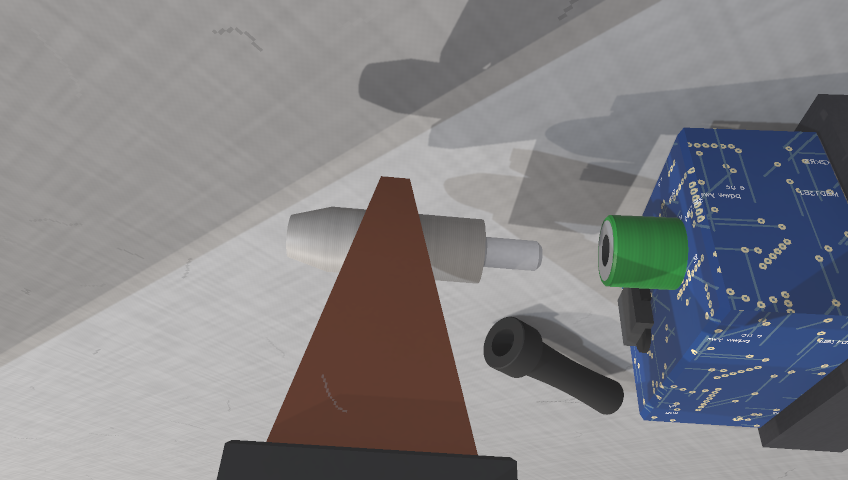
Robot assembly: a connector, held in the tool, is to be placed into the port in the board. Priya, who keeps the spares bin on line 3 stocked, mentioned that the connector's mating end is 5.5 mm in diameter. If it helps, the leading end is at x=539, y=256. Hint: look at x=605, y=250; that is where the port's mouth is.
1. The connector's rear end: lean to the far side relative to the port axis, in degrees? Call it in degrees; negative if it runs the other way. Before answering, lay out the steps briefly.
If it were straight, the connector would be seen about 82° from end-on
It's seen about 76° from end-on
Its rear end leans 82 - 76 = 6° to the near side, so its leading end points to the far side
So: -6

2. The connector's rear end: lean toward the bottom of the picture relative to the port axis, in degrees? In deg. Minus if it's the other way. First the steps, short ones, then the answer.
Leading end at x=539, y=256
30 mm back along its center line: x=375, y=242
If it were straight, that would be at x=376, y=248
The difference has a component of 5.5 px toward the top of the picture
At about 5.48 px/mm, that's 5.5 / 5.48 = 1.0 mm
Its rear end leans asin(1.0 / 30) = 2° that way, so its leading end points toward the bottom of the picture
So: -2
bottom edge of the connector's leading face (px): x=538, y=266
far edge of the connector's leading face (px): x=537, y=256
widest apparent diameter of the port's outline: 32 px
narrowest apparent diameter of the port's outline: 8 px
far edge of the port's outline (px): x=601, y=250
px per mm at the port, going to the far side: 1.4
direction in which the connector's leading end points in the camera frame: [1.00, 0.08, 0.06]
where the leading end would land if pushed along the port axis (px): x=602, y=259
